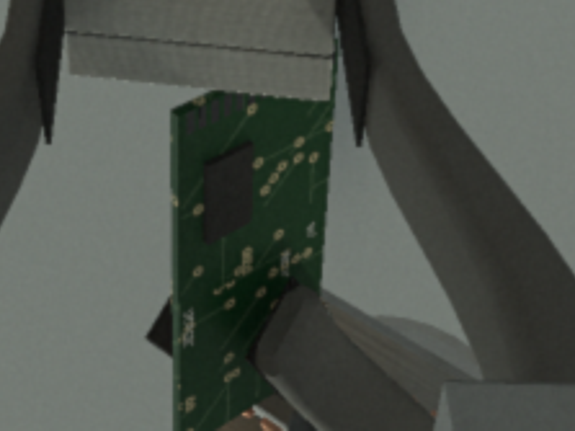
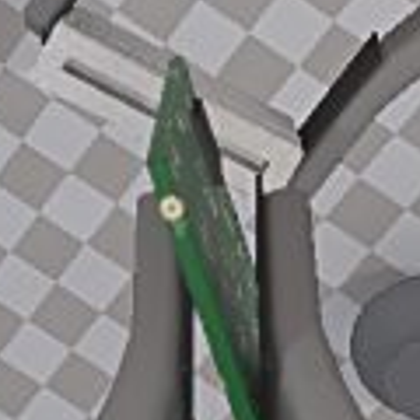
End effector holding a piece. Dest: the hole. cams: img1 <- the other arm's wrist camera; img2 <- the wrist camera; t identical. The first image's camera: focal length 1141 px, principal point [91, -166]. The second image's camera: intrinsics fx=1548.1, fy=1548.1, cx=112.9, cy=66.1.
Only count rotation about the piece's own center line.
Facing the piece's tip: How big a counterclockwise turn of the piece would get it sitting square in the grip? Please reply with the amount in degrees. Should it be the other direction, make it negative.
+17
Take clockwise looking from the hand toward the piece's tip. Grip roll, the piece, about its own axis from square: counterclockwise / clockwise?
Counterclockwise
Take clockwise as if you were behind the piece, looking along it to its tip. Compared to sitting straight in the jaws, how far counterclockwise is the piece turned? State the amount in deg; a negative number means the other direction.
+17
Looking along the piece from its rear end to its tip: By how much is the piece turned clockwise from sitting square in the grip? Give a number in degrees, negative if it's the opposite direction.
-17
